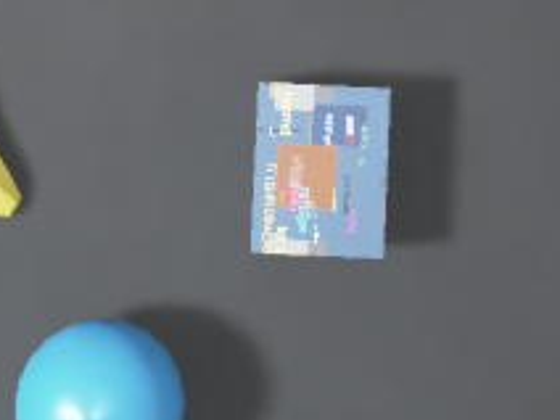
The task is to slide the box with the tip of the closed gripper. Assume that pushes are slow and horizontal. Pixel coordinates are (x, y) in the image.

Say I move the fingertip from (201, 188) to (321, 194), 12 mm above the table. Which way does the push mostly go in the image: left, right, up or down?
right

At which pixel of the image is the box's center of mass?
(319, 166)

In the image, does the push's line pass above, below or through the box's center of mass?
Below it

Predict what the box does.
It slides, and turns counterclockwise by about 25° (seen from above).
